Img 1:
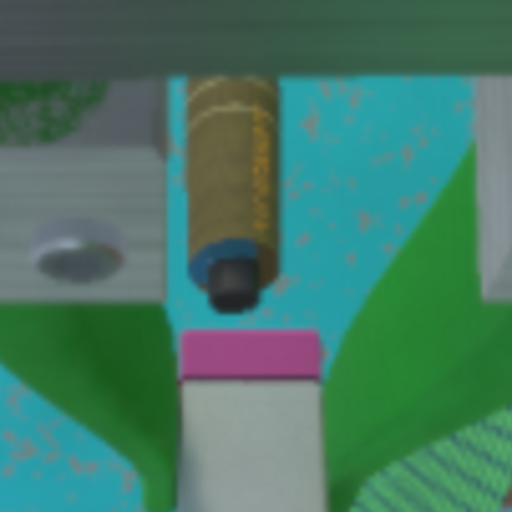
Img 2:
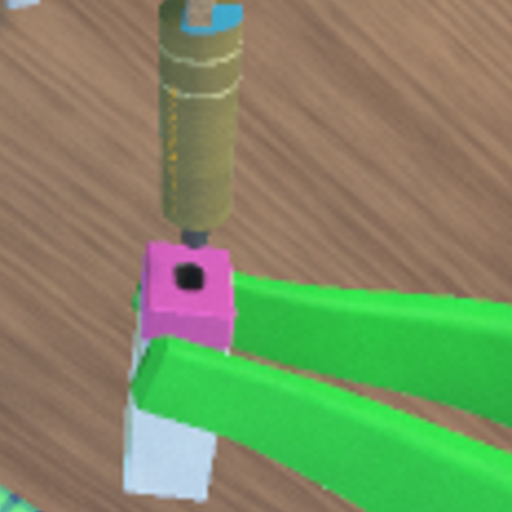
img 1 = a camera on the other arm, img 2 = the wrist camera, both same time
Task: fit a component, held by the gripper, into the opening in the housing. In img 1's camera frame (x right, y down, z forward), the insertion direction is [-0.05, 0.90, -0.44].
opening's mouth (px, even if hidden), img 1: (246, 363)
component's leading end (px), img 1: (234, 302)
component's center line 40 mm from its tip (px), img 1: (231, 93)
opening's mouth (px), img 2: (189, 276)
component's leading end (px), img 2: (195, 236)
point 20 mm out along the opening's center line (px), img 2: (202, 175)
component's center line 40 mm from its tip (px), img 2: (200, 13)
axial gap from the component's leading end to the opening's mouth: 9.3 mm
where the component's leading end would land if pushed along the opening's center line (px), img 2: (188, 282)
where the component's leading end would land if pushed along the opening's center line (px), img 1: (235, 363)
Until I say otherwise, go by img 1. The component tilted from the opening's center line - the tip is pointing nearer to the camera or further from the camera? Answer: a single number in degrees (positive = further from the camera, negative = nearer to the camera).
-5
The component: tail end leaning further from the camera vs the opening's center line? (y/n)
yes
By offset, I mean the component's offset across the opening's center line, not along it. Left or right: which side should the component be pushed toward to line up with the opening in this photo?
right
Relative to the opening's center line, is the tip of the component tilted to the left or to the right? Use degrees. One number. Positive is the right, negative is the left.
0
